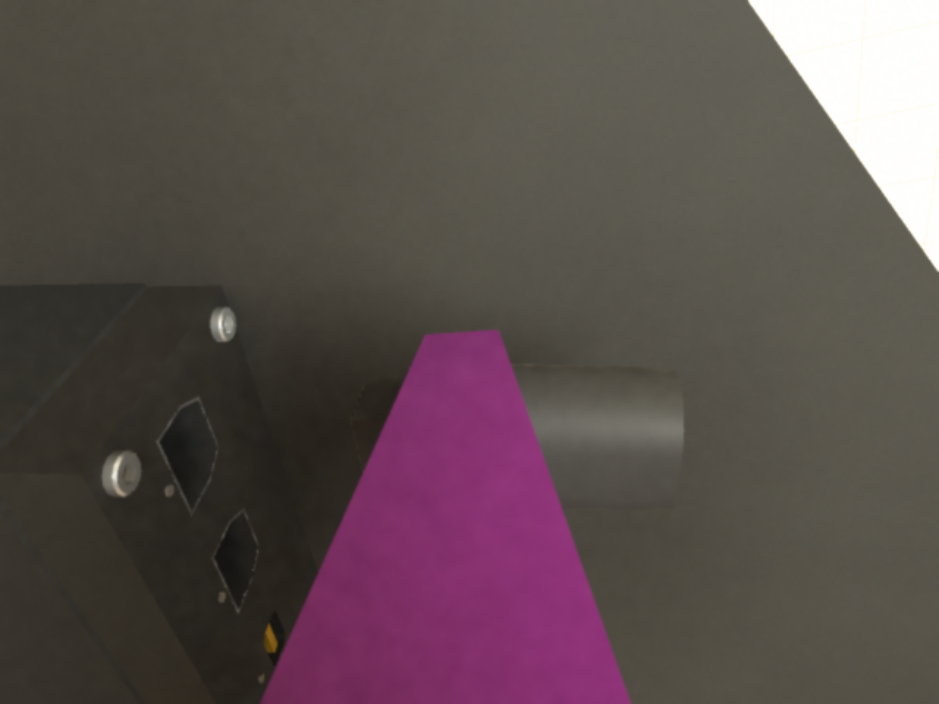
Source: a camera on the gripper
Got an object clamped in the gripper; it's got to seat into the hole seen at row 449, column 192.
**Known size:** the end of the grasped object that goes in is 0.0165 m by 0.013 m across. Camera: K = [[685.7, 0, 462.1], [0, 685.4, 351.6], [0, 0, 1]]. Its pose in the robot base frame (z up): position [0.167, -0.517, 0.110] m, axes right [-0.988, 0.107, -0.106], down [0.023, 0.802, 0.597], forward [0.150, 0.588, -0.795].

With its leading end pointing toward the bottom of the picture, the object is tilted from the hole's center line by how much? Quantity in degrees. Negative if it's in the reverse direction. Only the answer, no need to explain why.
-1.0
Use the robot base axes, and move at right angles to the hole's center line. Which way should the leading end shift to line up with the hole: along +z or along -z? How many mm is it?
6.2 mm -z
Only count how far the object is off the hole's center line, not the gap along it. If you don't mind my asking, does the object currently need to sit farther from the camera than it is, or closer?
farther
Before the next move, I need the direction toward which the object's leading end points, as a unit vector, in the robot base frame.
[1.00, -0.03, -0.02]
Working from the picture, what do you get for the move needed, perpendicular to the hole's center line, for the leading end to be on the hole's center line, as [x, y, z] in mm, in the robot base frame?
[0.3, 11.1, -6.2]
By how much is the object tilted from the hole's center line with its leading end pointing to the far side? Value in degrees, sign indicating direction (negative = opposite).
0.8
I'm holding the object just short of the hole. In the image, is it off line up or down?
up
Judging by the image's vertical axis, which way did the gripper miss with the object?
Up
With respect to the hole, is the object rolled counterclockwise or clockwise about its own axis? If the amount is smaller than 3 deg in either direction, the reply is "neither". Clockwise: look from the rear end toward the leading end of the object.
neither
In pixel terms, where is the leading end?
[369, 431]
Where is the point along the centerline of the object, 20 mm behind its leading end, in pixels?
[497, 435]
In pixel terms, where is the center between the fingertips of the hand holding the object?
[470, 417]
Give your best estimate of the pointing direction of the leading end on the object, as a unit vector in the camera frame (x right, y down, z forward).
[-0.99, -0.01, 0.15]
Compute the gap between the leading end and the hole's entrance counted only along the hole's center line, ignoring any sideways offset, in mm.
35.9
